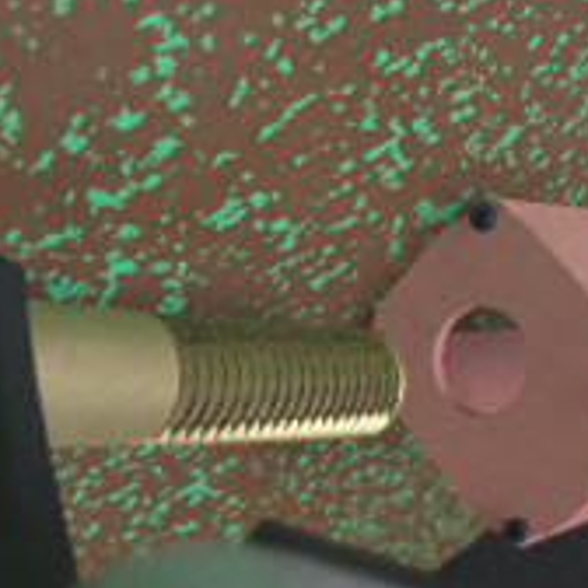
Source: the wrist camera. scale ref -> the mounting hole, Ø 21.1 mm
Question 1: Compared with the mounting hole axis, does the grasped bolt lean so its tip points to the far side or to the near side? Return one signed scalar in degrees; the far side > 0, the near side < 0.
2
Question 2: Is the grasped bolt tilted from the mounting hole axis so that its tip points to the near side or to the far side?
Far side
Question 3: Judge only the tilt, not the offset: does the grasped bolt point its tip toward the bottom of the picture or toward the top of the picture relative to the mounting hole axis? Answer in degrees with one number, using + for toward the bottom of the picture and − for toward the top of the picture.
4
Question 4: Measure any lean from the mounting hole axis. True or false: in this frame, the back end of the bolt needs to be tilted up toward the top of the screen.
False
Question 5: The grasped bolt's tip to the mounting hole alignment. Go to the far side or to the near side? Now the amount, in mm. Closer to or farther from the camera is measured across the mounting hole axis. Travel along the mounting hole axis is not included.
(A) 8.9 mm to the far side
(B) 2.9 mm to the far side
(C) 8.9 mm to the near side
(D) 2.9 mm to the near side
C
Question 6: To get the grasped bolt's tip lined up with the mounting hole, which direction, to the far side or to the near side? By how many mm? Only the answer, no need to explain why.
8.9 mm to the near side
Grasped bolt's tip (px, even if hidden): (360, 383)
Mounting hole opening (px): (479, 360)
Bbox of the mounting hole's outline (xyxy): [433, 305, 528, 415]
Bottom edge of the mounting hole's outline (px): (484, 415)
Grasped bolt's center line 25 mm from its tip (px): (277, 382)
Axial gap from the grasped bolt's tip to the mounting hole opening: 28.7 mm
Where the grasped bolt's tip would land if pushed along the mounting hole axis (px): (441, 374)
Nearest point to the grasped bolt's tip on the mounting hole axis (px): (401, 368)
